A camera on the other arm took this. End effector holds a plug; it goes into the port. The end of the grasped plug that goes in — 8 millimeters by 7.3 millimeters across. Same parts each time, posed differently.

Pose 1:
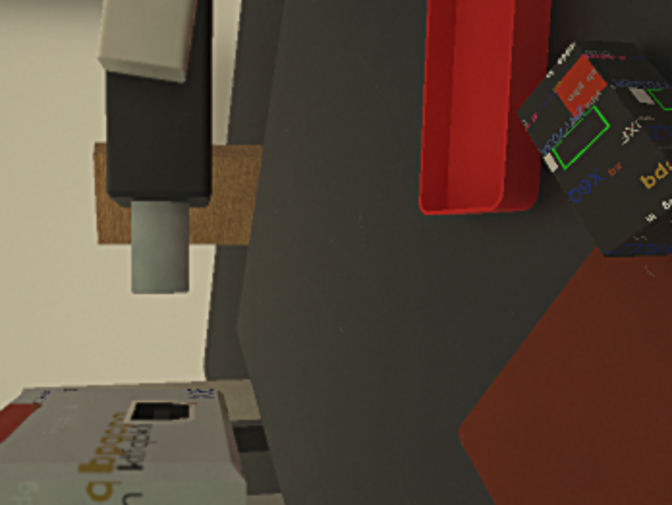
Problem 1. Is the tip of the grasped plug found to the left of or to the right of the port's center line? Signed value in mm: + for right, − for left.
0.1
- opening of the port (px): (161, 411)

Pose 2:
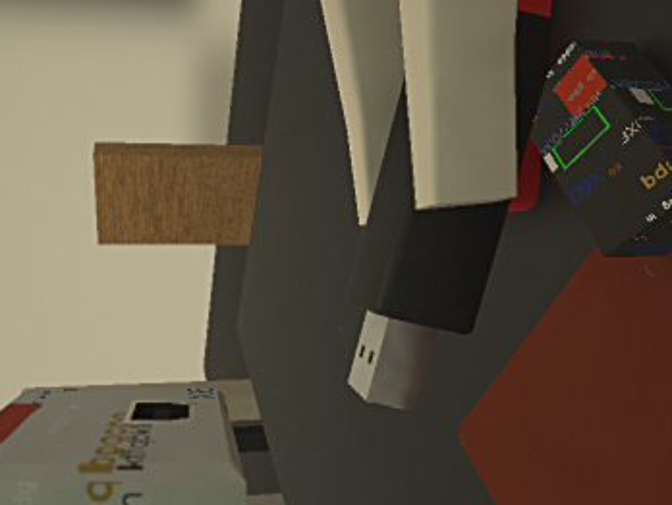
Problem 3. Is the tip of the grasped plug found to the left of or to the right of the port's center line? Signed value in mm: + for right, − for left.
30.3
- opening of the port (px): (161, 411)

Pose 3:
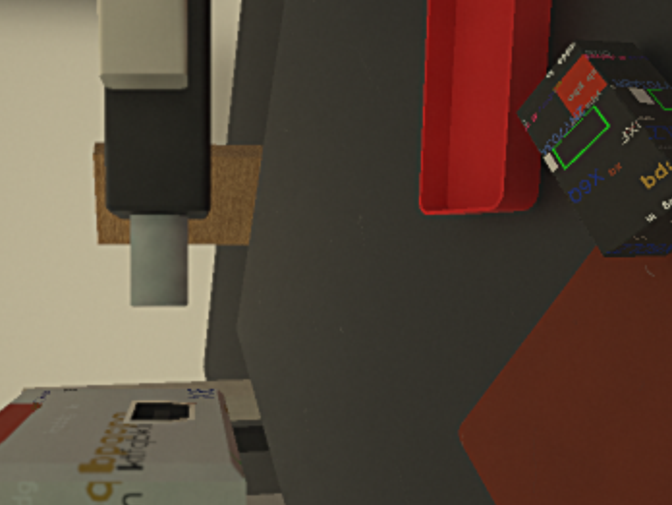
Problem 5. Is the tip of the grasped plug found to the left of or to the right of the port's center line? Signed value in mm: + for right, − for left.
0.0
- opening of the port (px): (161, 411)

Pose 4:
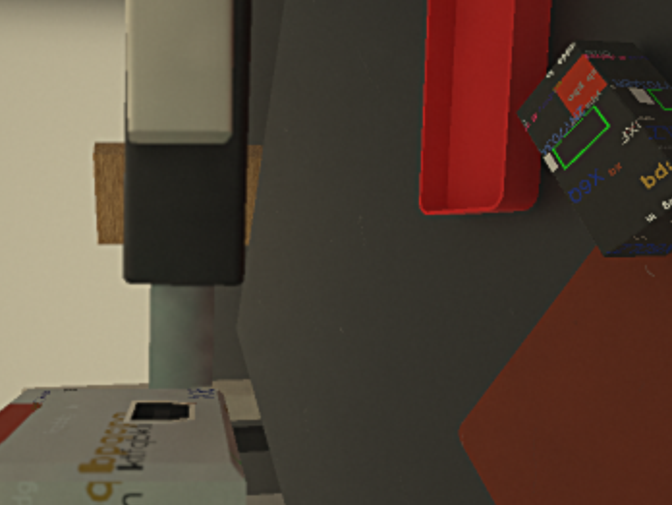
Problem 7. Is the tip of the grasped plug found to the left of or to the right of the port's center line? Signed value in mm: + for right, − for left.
2.3
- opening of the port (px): (161, 411)

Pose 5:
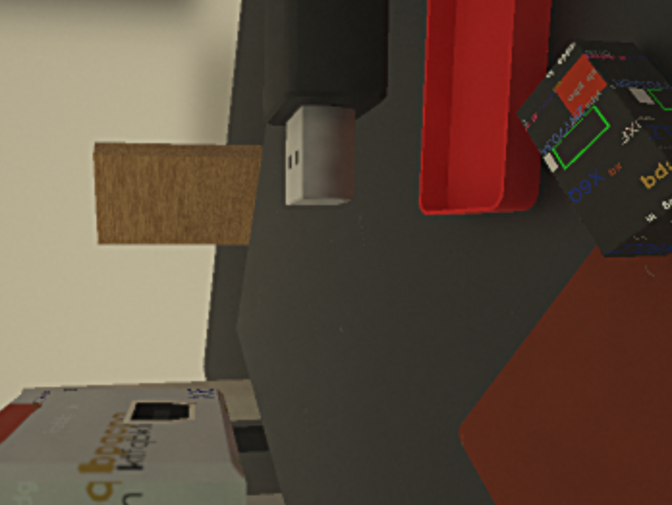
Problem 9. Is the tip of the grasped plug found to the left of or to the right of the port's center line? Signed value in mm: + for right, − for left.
21.4
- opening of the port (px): (161, 411)

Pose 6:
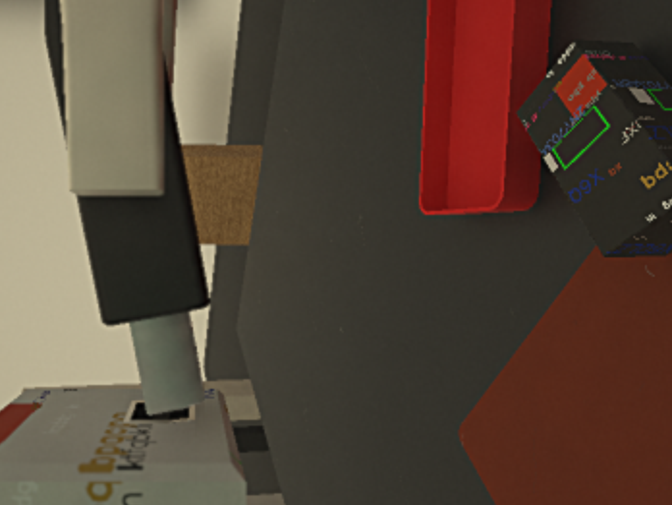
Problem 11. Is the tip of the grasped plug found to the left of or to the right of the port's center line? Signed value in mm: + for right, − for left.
2.2
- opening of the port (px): (161, 411)
